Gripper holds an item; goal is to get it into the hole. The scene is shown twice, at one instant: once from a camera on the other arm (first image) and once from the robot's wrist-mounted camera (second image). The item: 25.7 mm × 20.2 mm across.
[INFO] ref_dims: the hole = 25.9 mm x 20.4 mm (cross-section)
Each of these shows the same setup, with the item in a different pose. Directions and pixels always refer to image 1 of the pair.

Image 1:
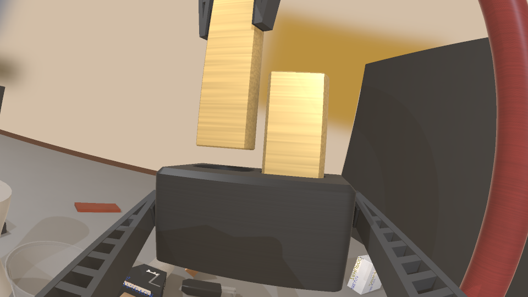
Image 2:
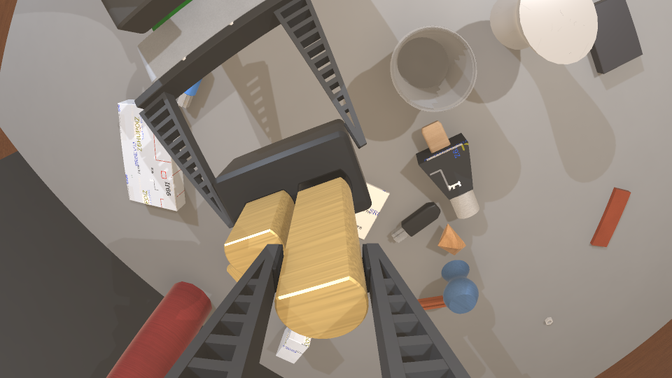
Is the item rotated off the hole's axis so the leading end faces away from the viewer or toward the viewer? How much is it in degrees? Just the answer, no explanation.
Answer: 0°

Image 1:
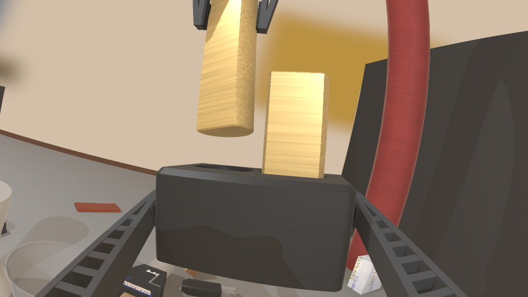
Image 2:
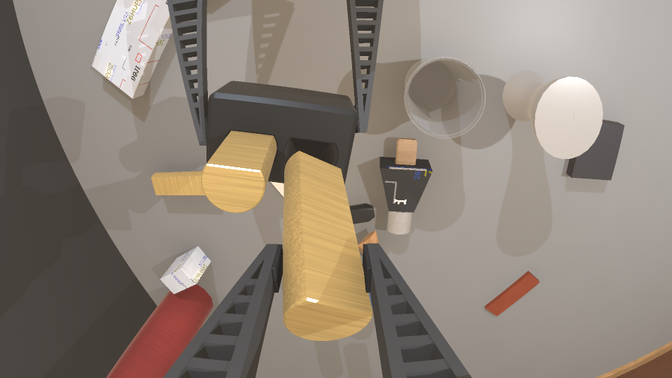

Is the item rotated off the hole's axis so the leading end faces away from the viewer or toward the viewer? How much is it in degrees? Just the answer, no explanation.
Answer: 10° toward
